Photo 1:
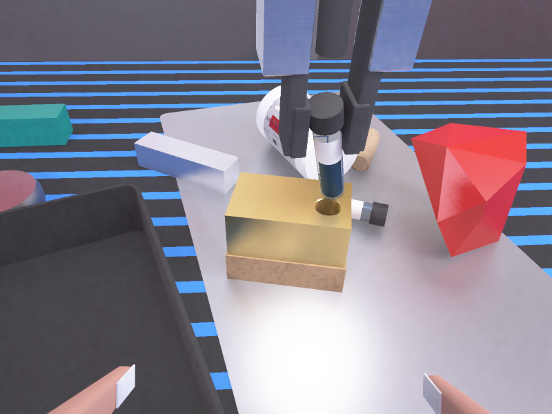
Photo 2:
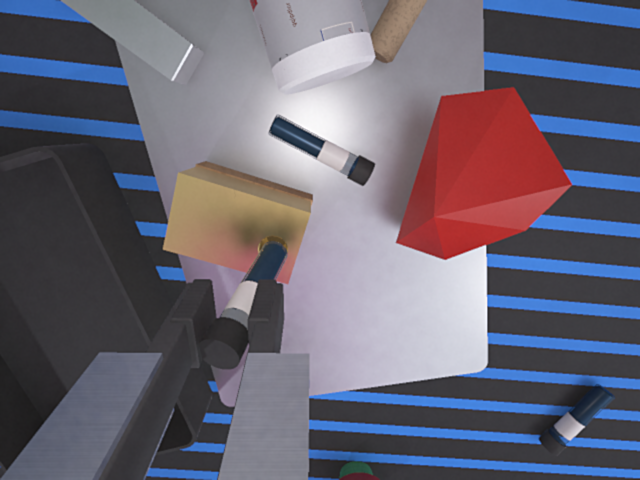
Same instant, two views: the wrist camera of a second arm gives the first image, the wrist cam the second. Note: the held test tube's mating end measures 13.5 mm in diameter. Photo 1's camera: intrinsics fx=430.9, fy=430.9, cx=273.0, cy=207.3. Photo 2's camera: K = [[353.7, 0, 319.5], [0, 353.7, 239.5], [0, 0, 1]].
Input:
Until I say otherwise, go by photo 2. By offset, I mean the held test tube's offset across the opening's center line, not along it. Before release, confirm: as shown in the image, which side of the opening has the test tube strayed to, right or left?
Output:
Right
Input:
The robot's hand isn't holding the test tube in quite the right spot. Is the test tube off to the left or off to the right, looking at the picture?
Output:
It's off to the right.
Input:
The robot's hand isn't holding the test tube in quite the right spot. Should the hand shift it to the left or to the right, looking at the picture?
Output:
It should shift it to the left.
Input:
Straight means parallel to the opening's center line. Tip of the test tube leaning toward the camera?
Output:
Yes
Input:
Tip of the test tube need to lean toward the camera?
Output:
No
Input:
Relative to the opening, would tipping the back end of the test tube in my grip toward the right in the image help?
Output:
Yes
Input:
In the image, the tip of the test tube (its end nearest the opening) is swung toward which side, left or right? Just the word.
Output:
right
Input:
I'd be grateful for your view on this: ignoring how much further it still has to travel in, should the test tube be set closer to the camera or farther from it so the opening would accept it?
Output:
farther
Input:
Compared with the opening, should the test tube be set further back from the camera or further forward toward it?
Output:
Further back
